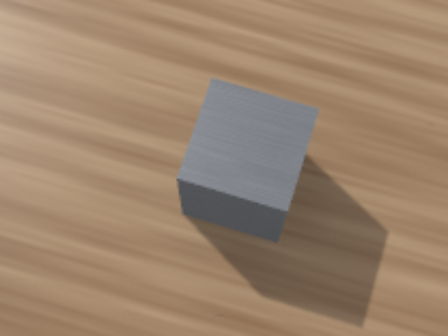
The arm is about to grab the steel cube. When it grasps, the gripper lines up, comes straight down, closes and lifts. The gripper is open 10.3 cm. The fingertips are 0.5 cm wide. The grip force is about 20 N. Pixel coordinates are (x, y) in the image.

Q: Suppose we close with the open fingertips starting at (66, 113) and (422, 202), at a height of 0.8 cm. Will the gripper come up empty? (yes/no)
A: no
